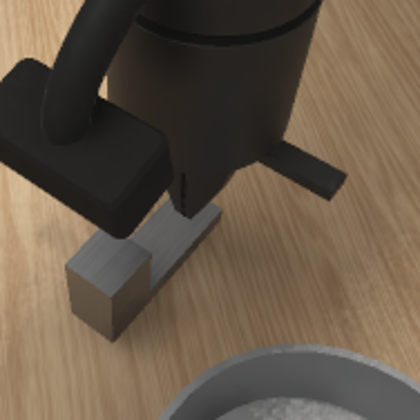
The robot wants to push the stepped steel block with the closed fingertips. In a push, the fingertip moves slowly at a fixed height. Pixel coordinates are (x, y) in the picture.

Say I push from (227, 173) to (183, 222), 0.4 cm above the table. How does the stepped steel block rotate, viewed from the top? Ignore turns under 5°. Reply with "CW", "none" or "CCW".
none
